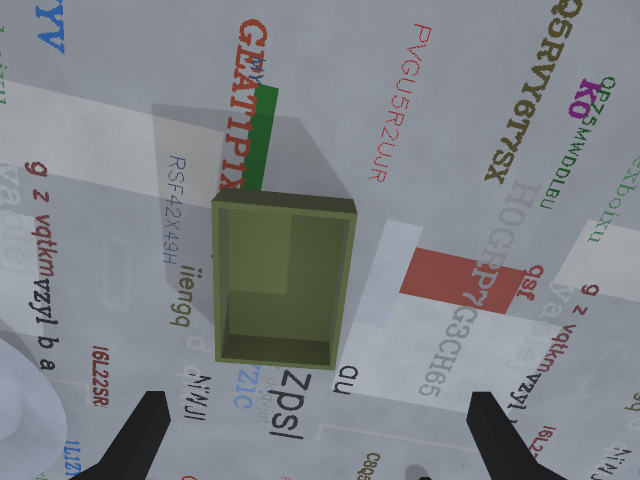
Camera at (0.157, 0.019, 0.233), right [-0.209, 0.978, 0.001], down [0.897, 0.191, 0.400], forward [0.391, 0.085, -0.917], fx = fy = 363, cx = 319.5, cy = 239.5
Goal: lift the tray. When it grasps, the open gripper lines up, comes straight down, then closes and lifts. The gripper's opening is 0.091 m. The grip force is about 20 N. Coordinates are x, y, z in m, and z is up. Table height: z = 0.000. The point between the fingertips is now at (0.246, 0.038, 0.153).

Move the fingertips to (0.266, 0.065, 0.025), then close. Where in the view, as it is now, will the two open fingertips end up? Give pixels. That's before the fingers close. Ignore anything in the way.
(283, 275) and (423, 275)

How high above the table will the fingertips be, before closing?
0.025 m

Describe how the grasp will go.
It's held firmly, and lifts cleanly.

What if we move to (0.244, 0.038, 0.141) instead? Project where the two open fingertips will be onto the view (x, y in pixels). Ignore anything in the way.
(183, 373) and (459, 374)
